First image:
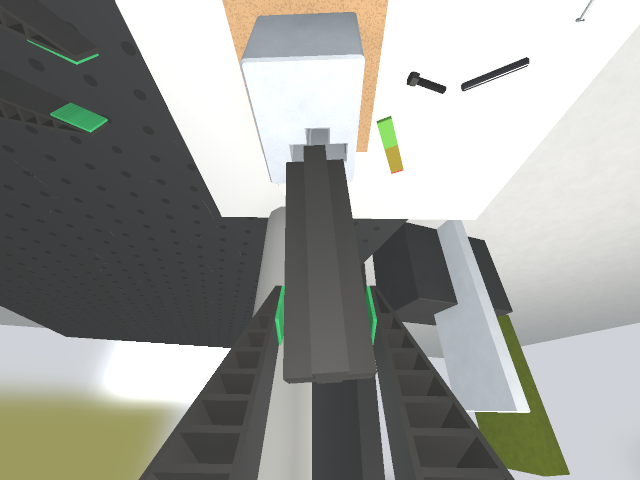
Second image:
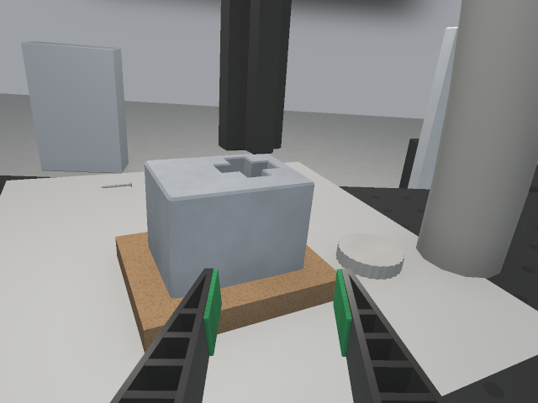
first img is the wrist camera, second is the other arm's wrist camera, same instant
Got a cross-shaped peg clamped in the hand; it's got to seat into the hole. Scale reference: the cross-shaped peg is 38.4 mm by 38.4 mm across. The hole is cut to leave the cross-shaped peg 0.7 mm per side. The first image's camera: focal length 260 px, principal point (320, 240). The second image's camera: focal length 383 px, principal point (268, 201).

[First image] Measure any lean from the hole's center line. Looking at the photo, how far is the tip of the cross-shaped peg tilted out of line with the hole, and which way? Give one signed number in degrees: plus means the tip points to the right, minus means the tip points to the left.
-4°

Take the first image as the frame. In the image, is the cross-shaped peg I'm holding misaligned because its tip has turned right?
No

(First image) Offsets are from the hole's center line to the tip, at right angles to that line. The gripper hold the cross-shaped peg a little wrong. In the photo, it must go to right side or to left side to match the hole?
Right side
